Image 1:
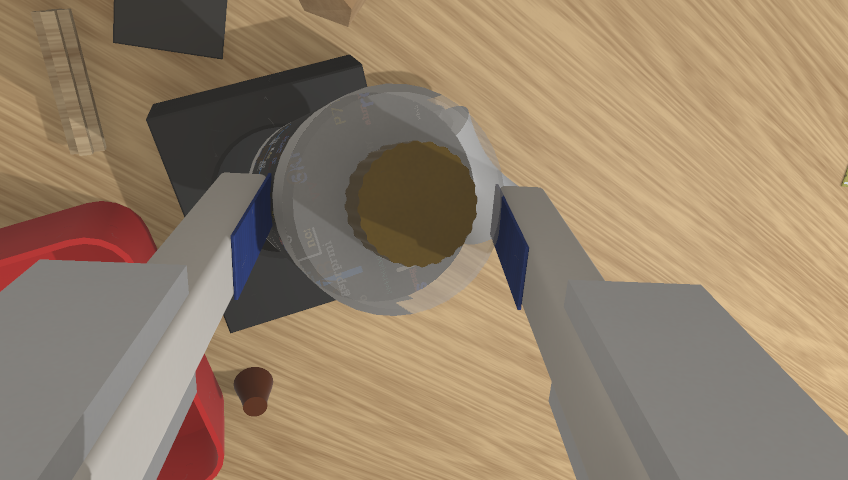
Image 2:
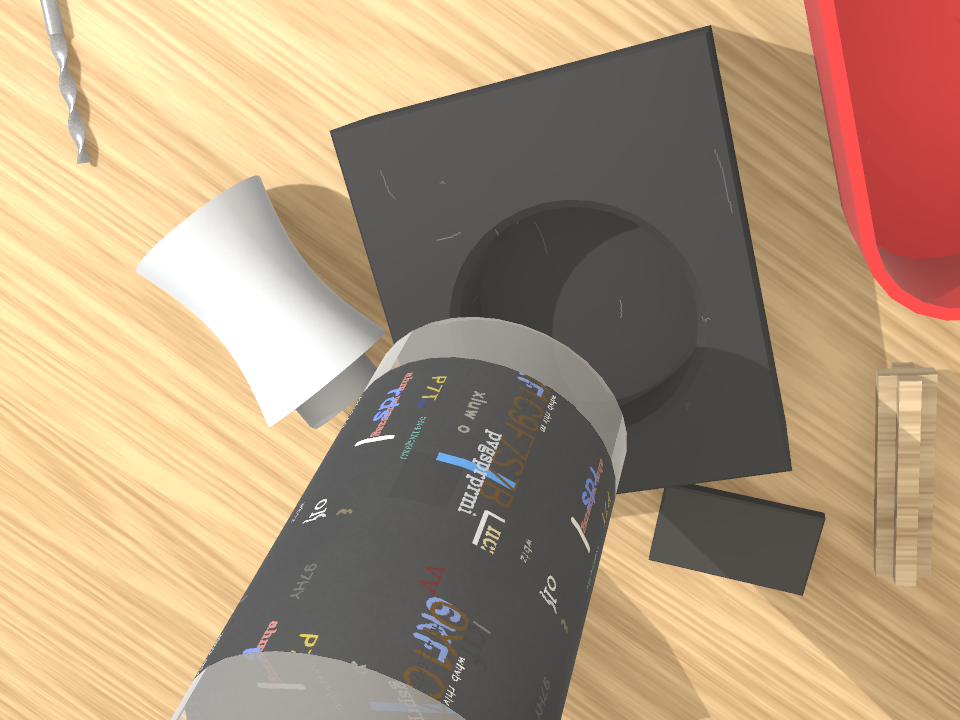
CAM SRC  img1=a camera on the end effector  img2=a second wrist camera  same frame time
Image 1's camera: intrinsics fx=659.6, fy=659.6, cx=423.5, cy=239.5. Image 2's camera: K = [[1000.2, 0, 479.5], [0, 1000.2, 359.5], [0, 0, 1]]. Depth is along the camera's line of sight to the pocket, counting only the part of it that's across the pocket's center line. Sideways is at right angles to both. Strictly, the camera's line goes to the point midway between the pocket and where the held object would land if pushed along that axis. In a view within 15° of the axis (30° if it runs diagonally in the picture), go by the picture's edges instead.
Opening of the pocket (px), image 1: [284, 193]
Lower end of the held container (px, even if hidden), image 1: [321, 190]
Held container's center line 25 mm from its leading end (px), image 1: [335, 192]
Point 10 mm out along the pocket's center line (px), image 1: [287, 201]
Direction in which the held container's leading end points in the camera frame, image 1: [-0.33, -0.10, 0.94]
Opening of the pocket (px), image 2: [574, 328]
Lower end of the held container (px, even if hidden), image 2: [498, 419]
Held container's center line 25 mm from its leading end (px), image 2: [463, 505]
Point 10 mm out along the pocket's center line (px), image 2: [567, 342]
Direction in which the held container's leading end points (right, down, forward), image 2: [0.27, -0.59, 0.76]
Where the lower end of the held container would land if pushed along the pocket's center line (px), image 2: [525, 369]
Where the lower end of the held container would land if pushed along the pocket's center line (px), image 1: [312, 167]
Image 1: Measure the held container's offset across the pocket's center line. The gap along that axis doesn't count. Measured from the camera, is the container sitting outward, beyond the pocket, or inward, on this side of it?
Inward
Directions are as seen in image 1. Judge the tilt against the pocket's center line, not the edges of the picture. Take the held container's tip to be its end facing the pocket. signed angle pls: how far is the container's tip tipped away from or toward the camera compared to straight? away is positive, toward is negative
+15°
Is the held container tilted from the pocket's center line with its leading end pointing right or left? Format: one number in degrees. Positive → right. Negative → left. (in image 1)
-8
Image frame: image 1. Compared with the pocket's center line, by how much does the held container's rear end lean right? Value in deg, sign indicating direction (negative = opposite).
8
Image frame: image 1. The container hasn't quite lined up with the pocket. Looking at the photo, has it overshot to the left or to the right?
It has overshot to the right.
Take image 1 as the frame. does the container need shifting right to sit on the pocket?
no
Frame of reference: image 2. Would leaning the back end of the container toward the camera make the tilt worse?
No
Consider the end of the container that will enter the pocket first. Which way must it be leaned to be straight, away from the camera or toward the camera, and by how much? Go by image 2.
Away from the camera, 17°
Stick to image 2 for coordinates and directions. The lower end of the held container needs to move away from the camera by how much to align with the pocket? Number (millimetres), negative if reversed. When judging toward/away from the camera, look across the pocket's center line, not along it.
-14.3
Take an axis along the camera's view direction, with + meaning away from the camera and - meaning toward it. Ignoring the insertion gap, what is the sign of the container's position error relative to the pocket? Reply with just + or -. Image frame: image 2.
+
